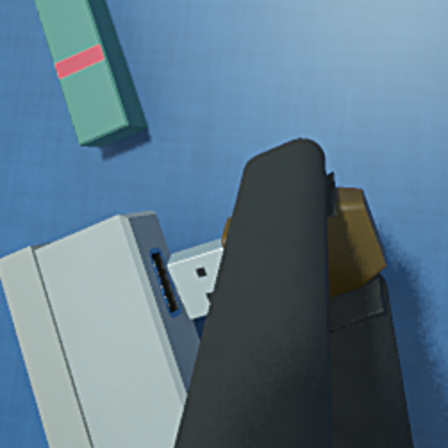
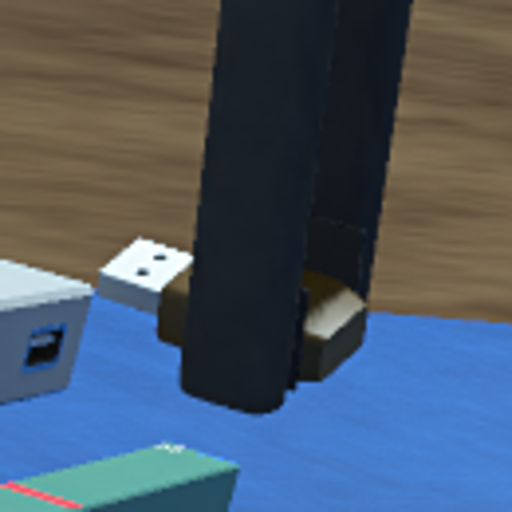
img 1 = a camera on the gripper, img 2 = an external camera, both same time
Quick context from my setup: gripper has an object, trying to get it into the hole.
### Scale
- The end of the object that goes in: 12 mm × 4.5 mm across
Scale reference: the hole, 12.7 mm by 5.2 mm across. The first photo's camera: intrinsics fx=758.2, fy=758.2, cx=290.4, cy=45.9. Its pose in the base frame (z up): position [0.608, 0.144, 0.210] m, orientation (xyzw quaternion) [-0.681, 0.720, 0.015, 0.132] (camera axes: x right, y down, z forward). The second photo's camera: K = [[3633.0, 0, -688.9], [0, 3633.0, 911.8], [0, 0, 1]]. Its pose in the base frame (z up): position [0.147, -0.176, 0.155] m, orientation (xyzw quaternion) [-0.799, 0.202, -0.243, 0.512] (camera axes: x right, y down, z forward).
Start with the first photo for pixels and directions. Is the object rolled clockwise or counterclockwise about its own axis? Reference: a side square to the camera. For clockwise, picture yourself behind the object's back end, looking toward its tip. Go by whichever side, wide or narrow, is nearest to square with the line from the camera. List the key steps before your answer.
Across its tip, its midline runs from (168, 259) to (192, 313)
Square to the camera, that would run from (172, 255) to (188, 318)
So it's rolled about 26° counterclockwise
Answer: counterclockwise
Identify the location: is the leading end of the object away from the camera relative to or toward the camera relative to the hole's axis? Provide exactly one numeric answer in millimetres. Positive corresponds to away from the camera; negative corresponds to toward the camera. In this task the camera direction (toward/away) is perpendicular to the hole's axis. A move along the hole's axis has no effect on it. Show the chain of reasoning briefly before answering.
The first photo: tip at (180, 286), hole at (164, 281)
The second photo: tip at (118, 266), hole at (44, 347)
Let g be the gap along the axis, d the offset away from the first photo's camera, and s the offset downward in the first photo
s ≈ 2.0 mm
In the first photo it looks 2.4 mm out along the axis: 0.92 g + 0.38 d = 2.4
In the second photo it looks -14.9 mm across the axis (down is positive): 0.98 d + 0.19 s = -14.9
Solving: g = 9.0 mm, d = -15.6 mm
Answer: -15.6
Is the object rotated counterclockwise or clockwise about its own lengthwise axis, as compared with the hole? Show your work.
Across its tip, its midline runs from (168, 259) to (192, 313)
Matched to the hole, that would run from (172, 255) to (188, 318)
So it's rolled about 24° counterclockwise
Answer: counterclockwise
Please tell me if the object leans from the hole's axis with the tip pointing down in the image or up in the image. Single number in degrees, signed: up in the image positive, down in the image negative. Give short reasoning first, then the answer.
Tip at (180, 286)
30 mm back along its center line: (329, 240)
If it were straight, that would be at (324, 228)
The difference has a component of 13.8 px down in the image
At about 5.58 px/mm, that's 13.8 / 5.58 = 2.5 mm
Its back end leans asin(2.5 / 30) = 5° that way, so its tip points up in the image
Answer: 5
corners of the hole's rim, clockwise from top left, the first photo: (150, 254), (159, 251), (179, 309), (170, 313)
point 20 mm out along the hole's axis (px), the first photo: (249, 247)
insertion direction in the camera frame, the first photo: [-0.91, 0.40, 0.13]
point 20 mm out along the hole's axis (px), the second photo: (161, 382)
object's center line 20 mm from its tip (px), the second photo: (232, 305)
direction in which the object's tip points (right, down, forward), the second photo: [-0.75, -0.39, 0.53]
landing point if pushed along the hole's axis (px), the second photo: (64, 251)
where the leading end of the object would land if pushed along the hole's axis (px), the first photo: (138, 303)
